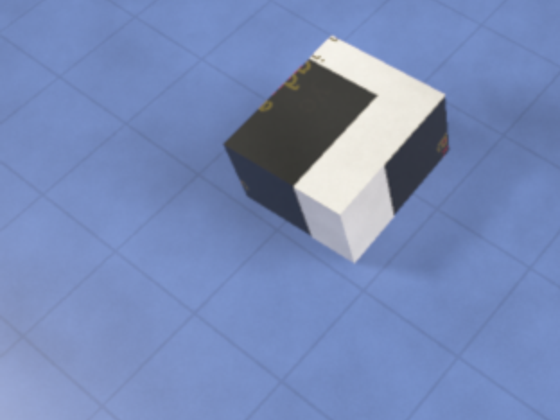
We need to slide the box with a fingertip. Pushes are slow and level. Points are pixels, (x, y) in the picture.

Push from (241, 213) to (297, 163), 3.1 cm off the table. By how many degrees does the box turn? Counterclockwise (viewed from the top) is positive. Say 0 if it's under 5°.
0
